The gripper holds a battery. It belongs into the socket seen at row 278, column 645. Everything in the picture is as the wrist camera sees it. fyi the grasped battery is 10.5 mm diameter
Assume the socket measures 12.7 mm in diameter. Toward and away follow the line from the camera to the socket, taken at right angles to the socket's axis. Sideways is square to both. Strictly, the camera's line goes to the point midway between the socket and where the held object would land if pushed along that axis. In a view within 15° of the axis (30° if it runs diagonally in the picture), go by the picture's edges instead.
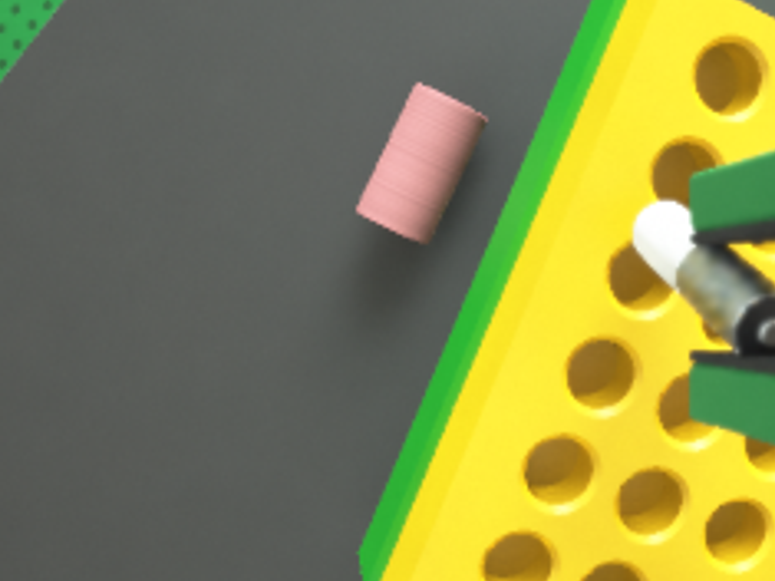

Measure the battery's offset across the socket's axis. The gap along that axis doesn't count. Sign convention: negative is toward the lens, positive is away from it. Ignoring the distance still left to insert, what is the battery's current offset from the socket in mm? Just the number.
-3.5
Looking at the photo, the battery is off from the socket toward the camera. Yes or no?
Yes
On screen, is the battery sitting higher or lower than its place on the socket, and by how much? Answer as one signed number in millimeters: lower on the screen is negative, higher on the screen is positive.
+8.5 mm
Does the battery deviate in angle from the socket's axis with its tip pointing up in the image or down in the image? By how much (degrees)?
up, 10°
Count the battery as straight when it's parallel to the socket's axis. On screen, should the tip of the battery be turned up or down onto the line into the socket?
down
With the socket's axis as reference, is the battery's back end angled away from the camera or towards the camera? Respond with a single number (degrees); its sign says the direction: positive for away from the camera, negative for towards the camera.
4
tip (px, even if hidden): (662, 231)
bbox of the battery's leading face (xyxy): [633, 202, 690, 260]
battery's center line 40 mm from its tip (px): (757, 319)
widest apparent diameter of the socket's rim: 72 px
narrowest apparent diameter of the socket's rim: 67 px
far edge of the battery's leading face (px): (687, 241)
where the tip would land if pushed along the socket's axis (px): (646, 226)
